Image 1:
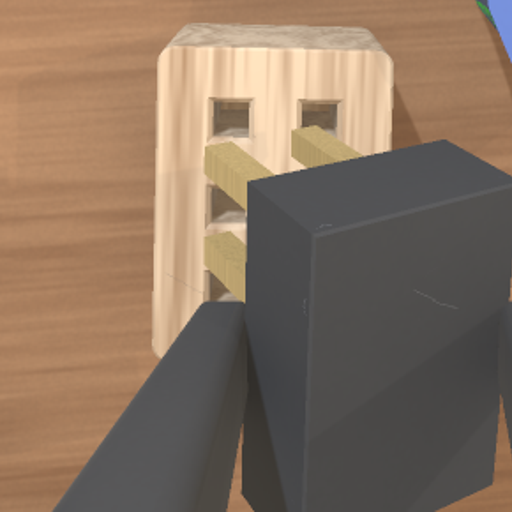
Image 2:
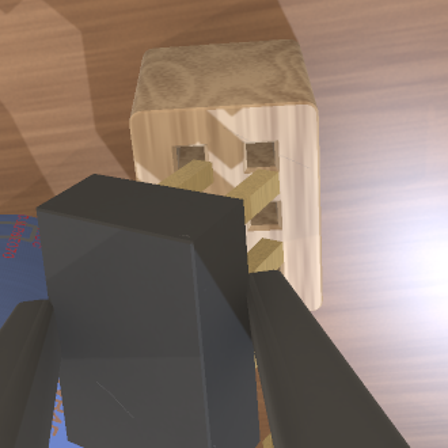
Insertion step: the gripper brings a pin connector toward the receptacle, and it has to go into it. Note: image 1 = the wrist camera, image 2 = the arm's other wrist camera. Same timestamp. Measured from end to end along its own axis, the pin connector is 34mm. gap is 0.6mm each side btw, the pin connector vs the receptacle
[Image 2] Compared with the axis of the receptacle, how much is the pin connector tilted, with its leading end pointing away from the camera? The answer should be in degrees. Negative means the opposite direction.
8
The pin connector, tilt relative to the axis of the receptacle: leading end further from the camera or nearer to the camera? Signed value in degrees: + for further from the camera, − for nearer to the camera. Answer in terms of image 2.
8
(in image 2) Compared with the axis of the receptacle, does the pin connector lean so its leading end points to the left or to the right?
right
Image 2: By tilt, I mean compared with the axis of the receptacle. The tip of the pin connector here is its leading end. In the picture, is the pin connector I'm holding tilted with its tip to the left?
No
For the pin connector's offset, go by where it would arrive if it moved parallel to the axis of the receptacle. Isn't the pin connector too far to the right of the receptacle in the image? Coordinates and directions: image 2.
Yes
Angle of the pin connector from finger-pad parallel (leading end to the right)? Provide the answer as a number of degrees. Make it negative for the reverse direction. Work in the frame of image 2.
34
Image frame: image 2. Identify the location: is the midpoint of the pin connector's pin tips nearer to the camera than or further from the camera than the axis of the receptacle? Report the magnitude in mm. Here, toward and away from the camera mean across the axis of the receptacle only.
1 mm nearer
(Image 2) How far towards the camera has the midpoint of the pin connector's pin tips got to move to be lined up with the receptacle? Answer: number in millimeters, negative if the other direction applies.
-1
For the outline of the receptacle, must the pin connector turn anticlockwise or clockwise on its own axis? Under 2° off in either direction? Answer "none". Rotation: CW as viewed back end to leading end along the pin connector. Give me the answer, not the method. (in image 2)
clockwise
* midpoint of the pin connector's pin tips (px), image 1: (259, 236)
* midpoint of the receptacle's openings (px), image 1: (272, 207)
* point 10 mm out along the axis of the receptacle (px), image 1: (272, 230)
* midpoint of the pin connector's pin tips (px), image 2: (240, 243)
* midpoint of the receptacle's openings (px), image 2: (230, 217)
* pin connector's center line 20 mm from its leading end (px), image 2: (177, 301)
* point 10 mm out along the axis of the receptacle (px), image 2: (231, 252)
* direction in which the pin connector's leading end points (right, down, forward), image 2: [0.55, -0.24, 0.80]
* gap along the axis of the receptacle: 9 mm
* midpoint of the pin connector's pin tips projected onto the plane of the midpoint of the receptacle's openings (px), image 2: (238, 212)
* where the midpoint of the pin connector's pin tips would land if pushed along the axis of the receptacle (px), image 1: (261, 215)
